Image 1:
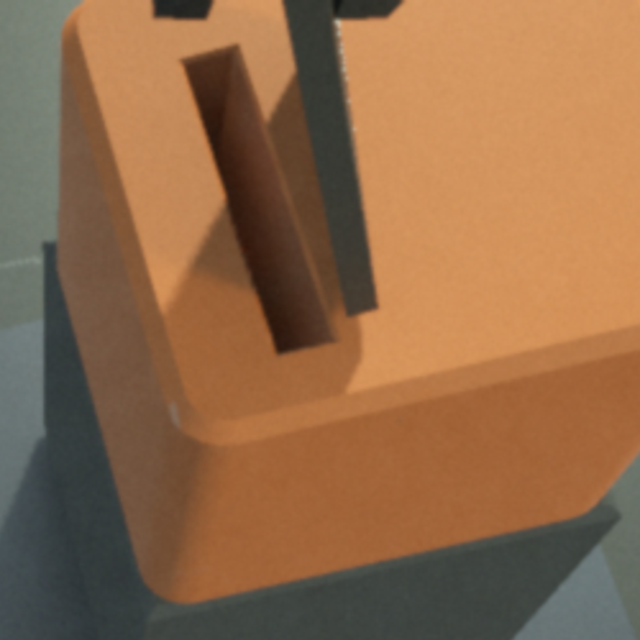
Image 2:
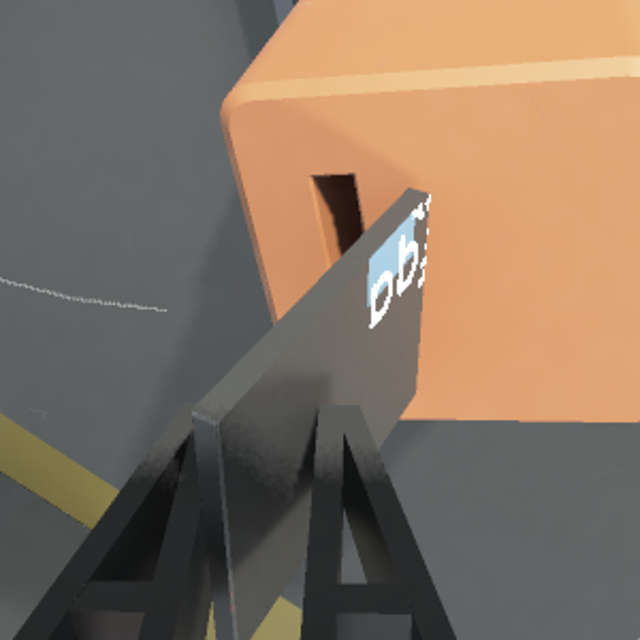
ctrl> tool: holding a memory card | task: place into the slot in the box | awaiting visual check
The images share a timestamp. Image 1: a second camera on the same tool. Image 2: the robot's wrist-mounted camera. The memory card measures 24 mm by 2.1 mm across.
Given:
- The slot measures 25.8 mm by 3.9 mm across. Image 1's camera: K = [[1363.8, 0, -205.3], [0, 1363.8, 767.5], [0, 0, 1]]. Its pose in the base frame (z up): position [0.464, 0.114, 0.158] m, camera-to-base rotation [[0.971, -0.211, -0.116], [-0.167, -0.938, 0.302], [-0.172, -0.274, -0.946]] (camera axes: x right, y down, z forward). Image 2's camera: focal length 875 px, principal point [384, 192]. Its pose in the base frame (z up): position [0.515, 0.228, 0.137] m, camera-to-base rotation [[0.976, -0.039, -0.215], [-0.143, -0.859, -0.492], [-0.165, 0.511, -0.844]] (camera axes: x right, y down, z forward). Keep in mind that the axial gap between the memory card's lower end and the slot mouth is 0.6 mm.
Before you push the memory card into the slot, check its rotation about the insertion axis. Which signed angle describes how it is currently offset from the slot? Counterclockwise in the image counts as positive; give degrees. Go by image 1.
-10°
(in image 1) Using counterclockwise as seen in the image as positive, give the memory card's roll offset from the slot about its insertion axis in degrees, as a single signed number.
-10
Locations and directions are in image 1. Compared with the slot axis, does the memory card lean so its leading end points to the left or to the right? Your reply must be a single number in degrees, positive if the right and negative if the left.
+17
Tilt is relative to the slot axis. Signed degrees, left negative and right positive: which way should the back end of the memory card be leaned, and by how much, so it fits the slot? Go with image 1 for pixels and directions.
+17°
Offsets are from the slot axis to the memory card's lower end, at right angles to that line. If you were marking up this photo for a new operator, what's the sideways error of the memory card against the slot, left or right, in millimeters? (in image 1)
Right, 5.5 mm
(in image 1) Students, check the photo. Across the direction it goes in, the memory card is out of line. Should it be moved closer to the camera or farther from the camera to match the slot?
Closer
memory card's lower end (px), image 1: [343, 170]
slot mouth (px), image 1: [255, 194]
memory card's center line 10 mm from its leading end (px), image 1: [325, 72]
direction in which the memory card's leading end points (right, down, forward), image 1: [0.46, 0.27, 0.85]
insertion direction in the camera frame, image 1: [0.17, 0.27, 0.95]
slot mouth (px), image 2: [354, 290]
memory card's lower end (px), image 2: [413, 296]
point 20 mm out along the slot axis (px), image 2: [305, 443]
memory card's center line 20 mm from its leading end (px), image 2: [306, 431]
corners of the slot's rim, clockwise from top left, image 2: [311, 177], [352, 176], [391, 388], [355, 388]
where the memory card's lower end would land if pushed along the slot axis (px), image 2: [414, 292]
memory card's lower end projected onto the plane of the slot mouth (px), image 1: [341, 176]
